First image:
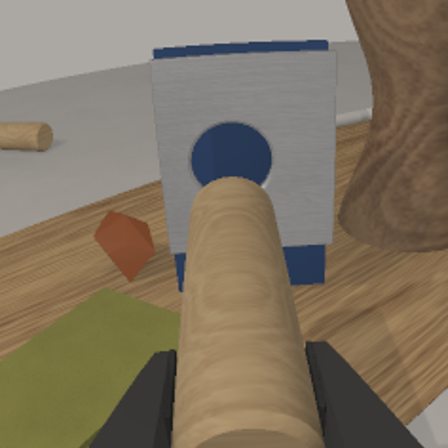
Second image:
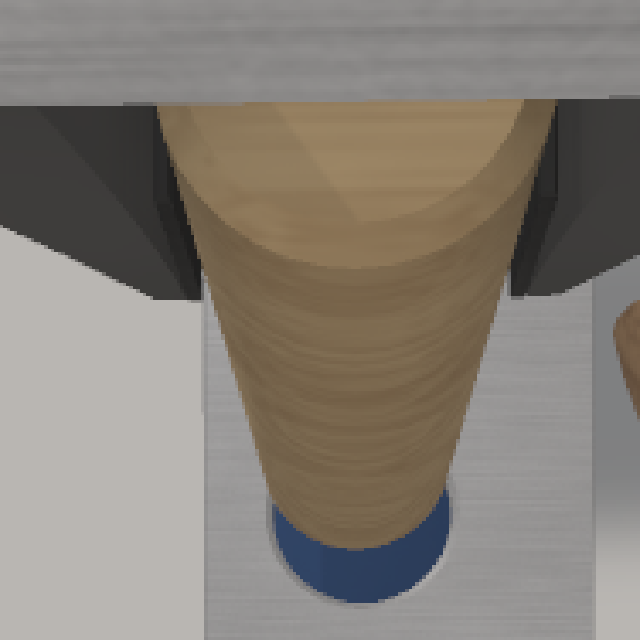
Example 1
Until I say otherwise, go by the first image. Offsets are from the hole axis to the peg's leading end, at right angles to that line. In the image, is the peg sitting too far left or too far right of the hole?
Left
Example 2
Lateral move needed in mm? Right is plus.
1 mm
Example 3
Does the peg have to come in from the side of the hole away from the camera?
Yes
